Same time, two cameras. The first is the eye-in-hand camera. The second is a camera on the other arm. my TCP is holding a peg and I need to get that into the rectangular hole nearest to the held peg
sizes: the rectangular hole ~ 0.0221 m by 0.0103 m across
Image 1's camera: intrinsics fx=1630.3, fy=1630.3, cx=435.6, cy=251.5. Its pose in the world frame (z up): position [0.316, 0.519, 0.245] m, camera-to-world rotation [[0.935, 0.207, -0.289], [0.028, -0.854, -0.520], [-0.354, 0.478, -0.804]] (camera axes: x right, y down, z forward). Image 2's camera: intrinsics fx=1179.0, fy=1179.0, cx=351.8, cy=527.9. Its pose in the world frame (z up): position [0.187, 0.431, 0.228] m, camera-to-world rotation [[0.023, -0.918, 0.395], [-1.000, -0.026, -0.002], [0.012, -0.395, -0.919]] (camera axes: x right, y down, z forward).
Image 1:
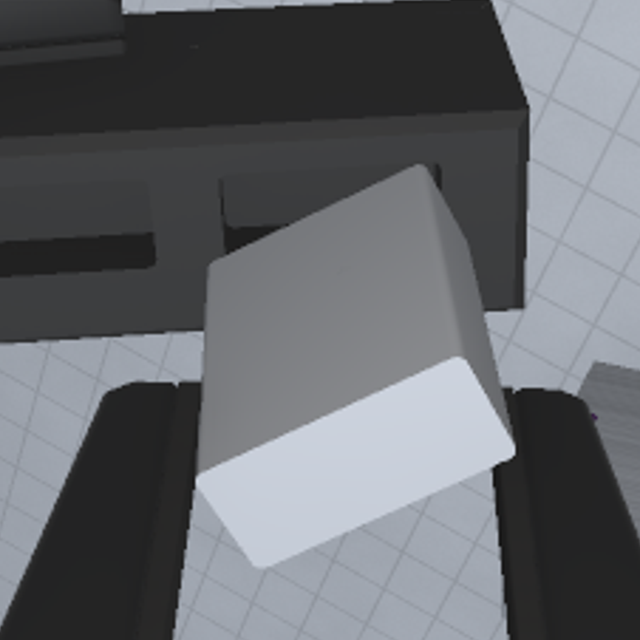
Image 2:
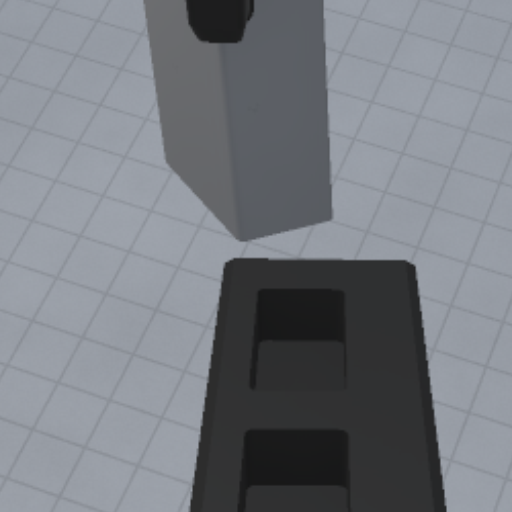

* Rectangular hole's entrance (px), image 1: [332, 213]
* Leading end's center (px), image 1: [338, 257]
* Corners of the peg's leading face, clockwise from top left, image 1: [204, 265], [423, 161], [471, 249], [258, 349]
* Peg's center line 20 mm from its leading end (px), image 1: [349, 379]
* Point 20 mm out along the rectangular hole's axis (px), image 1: [345, 324]
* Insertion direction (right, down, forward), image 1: [-0.11, -0.52, 0.85]
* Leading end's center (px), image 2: [245, 188]
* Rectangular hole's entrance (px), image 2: [299, 336]
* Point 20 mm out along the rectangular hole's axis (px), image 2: [298, 162]
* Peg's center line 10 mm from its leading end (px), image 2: [236, 89]
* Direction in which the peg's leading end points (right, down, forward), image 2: [0.03, 0.76, 0.65]
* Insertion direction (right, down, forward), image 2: [-0.02, 0.77, 0.64]
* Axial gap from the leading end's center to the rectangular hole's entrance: 17 mm
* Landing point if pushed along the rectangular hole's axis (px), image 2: [250, 337]
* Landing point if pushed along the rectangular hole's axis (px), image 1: [327, 165]

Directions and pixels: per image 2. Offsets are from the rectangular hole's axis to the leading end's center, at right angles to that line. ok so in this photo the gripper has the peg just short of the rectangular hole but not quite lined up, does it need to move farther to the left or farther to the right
farther to the right

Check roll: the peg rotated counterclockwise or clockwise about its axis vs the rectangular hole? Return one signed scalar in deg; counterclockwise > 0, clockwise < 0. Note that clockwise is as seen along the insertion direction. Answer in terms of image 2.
25

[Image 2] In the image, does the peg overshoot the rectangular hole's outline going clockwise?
No.

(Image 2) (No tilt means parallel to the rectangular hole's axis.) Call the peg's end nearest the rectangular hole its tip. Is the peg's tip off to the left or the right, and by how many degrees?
The right, 3°

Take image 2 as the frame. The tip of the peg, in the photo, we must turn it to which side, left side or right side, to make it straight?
left

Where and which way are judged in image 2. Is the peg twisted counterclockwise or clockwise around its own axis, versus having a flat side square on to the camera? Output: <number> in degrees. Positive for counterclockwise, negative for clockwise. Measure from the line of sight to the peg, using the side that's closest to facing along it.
20

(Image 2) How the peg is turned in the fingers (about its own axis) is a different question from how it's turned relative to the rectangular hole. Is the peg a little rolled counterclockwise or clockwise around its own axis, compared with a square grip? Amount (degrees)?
Counterclockwise, 28°

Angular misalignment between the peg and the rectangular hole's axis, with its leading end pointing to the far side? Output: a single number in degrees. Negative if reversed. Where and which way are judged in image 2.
1
